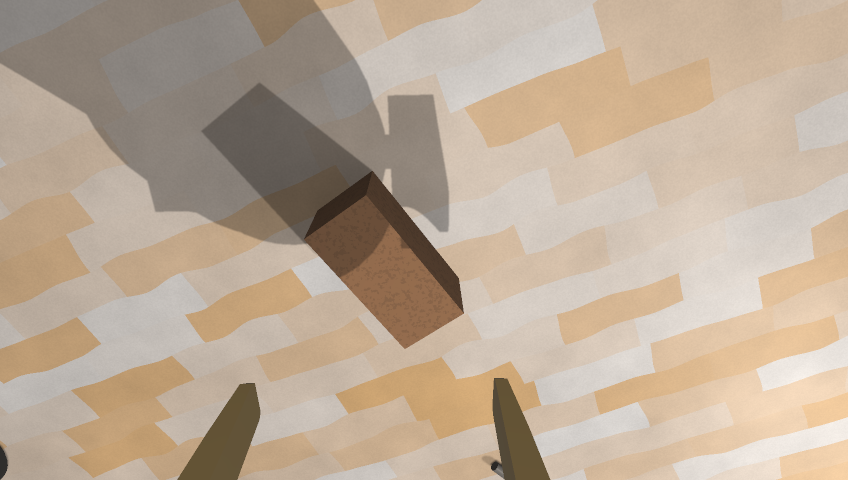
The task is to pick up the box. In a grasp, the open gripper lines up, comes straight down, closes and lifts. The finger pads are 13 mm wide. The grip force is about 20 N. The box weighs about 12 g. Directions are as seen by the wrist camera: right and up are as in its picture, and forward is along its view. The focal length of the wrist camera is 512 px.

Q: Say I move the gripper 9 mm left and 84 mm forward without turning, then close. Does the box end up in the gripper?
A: No

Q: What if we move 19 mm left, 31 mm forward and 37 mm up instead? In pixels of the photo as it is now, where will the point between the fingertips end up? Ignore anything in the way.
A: (325, 256)

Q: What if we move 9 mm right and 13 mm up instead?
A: (408, 345)

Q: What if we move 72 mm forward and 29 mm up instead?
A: (392, 272)

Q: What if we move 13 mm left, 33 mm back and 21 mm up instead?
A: (297, 344)
